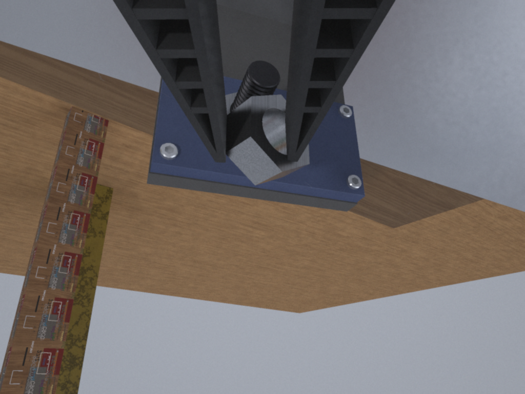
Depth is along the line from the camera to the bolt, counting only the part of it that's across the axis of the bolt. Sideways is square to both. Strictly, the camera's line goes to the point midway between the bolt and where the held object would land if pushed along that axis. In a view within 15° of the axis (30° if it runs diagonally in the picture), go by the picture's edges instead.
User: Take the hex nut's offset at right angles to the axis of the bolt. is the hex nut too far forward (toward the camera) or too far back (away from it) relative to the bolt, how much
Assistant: too far forward, 39.3 mm

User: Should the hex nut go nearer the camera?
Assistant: No

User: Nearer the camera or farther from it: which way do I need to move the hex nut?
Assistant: Farther from it.

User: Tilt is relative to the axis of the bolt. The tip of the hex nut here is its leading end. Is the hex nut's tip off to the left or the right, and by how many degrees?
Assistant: The left, 21°

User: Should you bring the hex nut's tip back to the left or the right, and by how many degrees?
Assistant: The right, 21°
